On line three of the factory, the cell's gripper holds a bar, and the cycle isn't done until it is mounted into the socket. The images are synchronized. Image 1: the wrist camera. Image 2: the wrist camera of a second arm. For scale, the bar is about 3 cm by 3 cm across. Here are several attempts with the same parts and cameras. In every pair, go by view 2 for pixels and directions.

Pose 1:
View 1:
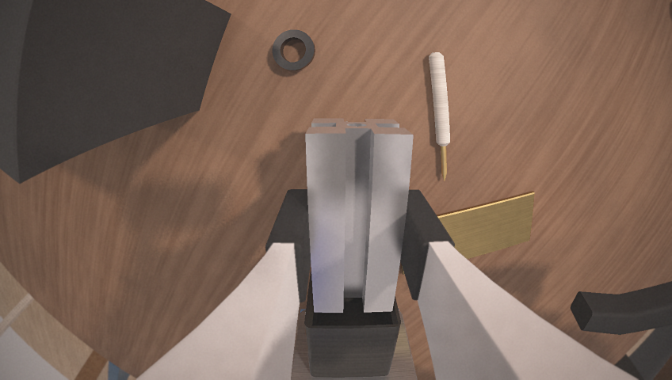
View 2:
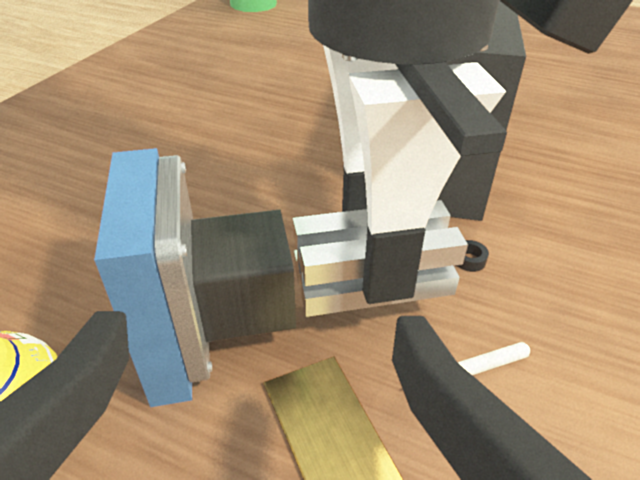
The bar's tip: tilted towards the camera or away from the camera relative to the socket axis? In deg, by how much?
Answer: 0°
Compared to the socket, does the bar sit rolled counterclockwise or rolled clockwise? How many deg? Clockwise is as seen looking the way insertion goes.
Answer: 0°
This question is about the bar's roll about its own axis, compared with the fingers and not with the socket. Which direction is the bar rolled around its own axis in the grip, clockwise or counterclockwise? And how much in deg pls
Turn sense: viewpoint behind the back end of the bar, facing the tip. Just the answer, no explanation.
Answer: 0°
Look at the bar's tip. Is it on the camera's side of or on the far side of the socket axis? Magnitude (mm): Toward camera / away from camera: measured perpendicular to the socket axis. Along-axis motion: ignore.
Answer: 0.0 mm
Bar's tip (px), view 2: (299, 267)
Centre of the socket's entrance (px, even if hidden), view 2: (288, 268)
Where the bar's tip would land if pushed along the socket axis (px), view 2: (288, 268)
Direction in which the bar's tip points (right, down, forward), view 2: [-0.98, 0.12, -0.15]
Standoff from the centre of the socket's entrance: 4.9 mm

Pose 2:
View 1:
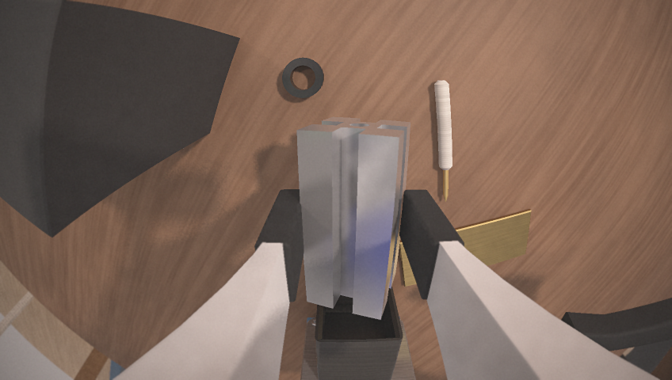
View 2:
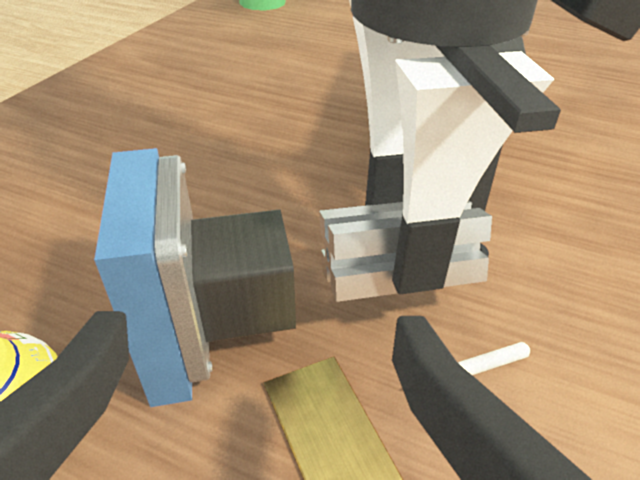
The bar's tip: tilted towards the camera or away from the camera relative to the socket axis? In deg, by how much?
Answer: Towards, 1°
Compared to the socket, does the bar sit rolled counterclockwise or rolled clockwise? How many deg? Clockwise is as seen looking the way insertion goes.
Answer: Clockwise, 20°
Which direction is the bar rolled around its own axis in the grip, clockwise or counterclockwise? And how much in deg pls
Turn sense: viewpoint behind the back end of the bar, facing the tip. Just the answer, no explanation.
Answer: Clockwise, 20°
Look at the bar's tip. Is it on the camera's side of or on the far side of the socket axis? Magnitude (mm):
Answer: Camera's side, 0.4 mm
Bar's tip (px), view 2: (327, 254)
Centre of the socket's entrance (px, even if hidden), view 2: (288, 268)
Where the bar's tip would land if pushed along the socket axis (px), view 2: (287, 259)
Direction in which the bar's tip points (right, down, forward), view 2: [-0.98, 0.12, -0.16]
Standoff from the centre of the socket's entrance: 17.6 mm

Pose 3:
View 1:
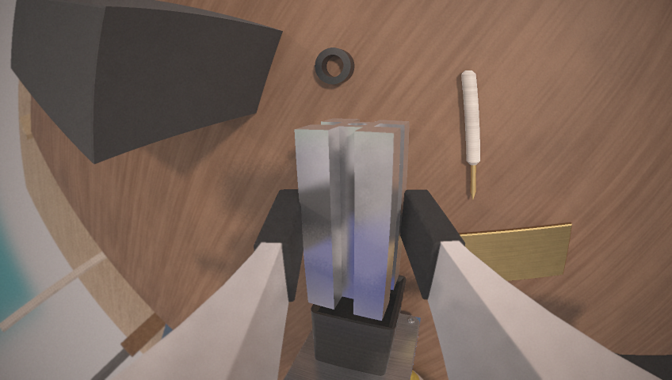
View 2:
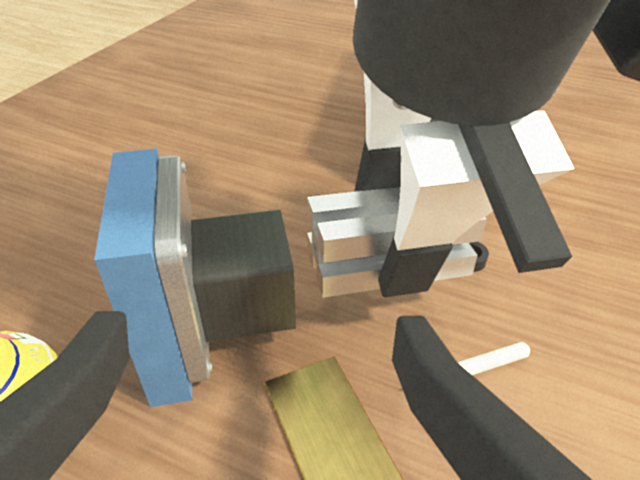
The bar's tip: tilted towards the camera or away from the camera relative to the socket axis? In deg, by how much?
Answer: Towards, 2°
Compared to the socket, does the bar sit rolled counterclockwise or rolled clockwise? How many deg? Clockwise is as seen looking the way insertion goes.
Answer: Clockwise, 3°
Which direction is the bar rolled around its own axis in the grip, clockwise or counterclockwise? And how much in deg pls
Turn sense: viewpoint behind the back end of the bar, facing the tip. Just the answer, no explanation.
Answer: Clockwise, 22°
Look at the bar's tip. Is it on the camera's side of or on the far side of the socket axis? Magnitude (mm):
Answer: Camera's side, 6.9 mm
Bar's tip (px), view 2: (315, 246)
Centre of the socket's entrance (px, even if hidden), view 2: (288, 268)
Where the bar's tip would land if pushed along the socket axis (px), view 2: (287, 250)
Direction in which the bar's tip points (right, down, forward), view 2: [-0.97, 0.13, -0.19]
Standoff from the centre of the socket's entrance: 11.7 mm

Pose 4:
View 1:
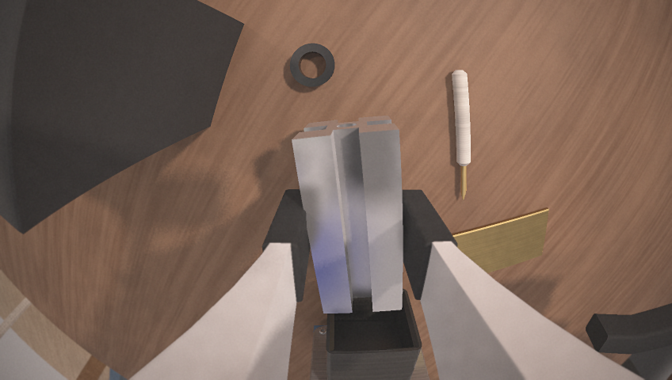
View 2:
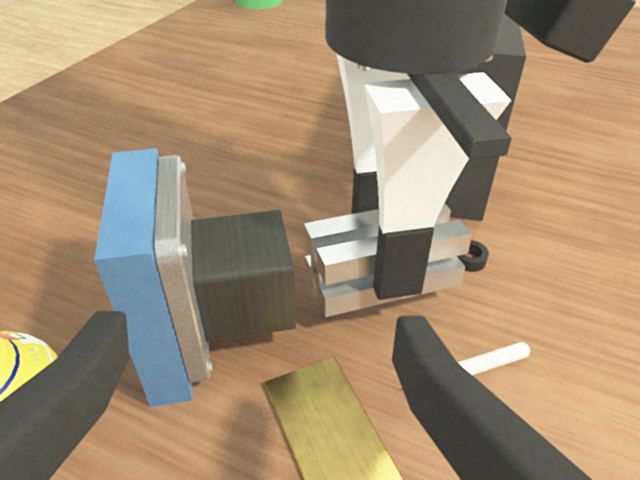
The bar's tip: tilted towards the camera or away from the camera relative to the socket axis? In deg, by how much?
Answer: Towards, 5°
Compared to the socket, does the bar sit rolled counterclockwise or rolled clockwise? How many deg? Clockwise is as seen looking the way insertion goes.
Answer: Clockwise, 4°
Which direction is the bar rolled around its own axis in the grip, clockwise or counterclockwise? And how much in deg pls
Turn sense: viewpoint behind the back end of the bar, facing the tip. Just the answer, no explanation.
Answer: Clockwise, 4°
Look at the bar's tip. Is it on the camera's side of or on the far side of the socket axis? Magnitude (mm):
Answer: Far side, 7.7 mm
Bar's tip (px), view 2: (314, 269)
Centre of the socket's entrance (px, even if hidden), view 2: (288, 268)
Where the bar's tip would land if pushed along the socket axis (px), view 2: (287, 273)
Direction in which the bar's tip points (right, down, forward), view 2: [-0.95, 0.19, -0.23]
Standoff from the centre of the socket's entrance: 12.3 mm

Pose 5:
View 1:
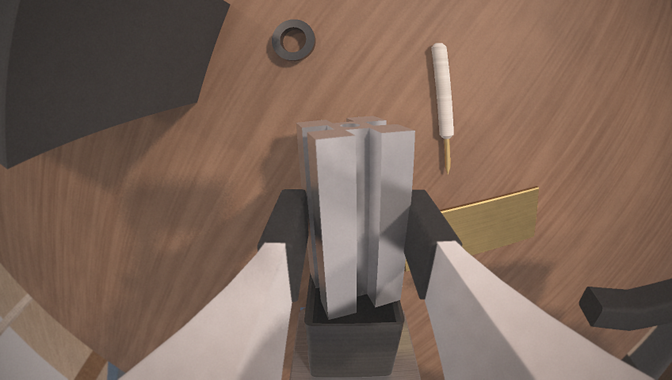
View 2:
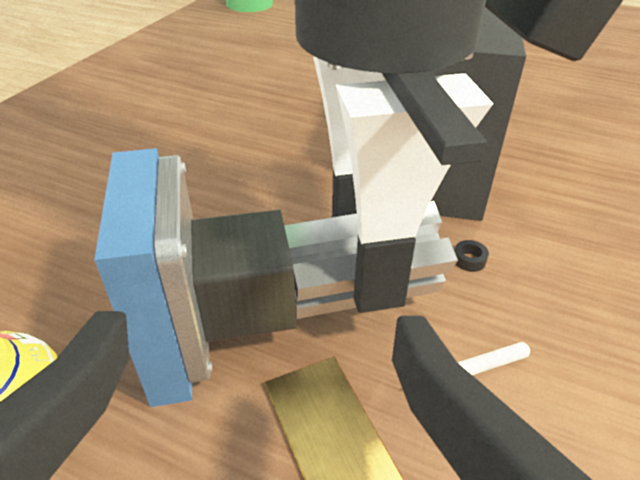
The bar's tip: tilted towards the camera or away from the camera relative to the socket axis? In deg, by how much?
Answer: Towards, 1°
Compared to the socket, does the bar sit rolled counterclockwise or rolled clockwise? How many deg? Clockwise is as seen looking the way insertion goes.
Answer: Counterclockwise, 17°
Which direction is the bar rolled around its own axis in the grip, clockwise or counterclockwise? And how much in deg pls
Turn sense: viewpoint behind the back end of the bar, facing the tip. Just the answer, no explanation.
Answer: Counterclockwise, 17°
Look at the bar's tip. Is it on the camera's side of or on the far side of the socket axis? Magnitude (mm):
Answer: Far side, 2.2 mm
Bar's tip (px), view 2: (290, 273)
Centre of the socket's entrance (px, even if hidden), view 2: (288, 268)
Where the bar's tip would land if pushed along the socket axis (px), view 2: (288, 273)
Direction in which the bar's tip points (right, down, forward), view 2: [-0.97, 0.16, -0.16]
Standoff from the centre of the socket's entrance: 0.9 mm

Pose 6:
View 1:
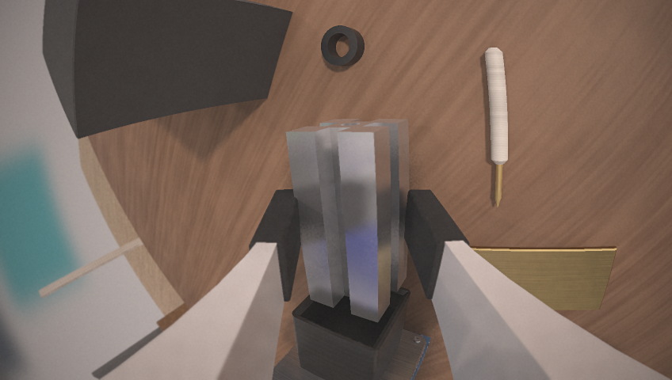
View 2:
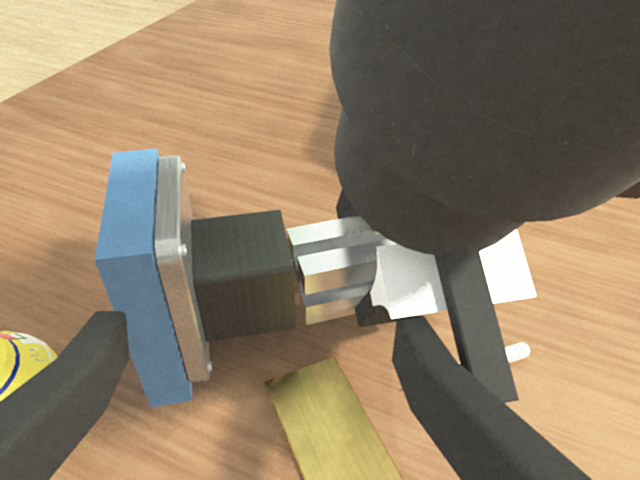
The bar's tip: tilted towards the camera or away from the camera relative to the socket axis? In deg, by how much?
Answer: Towards, 3°
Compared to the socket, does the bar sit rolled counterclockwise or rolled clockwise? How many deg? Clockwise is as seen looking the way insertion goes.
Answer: Clockwise, 1°
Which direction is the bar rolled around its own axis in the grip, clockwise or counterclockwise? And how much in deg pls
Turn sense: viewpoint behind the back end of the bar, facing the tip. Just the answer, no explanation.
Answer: Clockwise, 31°
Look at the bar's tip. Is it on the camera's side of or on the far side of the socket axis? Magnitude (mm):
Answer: Far side, 4.4 mm
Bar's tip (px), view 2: (296, 276)
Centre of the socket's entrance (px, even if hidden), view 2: (288, 268)
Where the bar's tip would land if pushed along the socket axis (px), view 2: (288, 277)
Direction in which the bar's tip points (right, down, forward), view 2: [-0.96, 0.19, -0.21]
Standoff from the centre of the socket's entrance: 3.6 mm
